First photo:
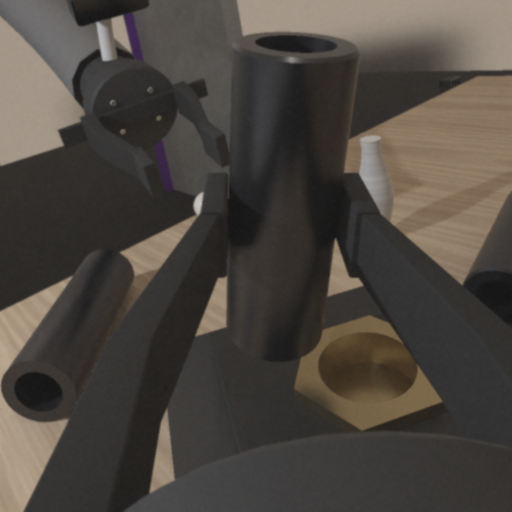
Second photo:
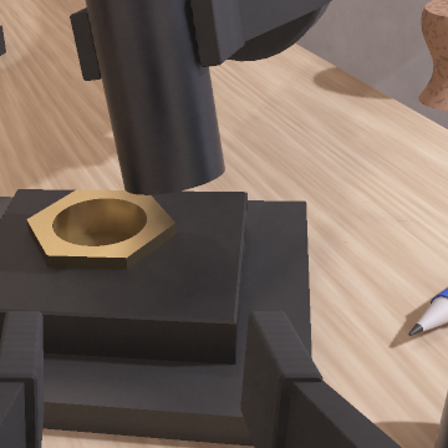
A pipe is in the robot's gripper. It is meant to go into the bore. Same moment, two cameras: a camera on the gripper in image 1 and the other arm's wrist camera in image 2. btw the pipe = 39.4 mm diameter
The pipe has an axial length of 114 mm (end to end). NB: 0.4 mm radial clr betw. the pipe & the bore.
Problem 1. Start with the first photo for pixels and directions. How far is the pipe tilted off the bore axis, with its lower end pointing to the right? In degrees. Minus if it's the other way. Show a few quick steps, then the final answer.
Lower end at (274, 322)
50 mm back along its center line: (282, 218)
If it were straight, that would be at (253, 211)
The difference has a component of 28.1 px to the right
At about 2.69 px/mm, that's 28.1 / 2.69 = 10.4 mm
Its top leans asin(10.4 / 50) = 12° that way, so its lower end points to the left
So: -12

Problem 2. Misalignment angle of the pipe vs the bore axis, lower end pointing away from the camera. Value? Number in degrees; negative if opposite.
7

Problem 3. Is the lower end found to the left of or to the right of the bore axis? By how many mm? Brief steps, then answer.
Lower end at (274, 322), bore at (366, 364)
Gap along the axis ≈ 25.7 mm
Pushed straight in, it lands at (283, 373)
Its miss has a component of 83.5 px to the left
Scale that way ≈ 2.4 px/mm
Offset = 83.5 / 2.4 = 34.8 mm
So: left, 34.8 mm
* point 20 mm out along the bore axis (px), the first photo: (361, 324)
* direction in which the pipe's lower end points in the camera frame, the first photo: [-0.03, 0.91, 0.42]
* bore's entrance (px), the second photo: (99, 221)
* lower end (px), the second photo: (174, 177)
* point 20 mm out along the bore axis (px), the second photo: (95, 178)
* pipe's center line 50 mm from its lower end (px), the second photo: (150, 47)
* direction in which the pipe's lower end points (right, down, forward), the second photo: [0.22, 0.91, 0.35]
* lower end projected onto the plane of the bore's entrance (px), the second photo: (176, 234)

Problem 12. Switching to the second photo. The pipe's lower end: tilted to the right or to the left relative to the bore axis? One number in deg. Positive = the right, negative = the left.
7
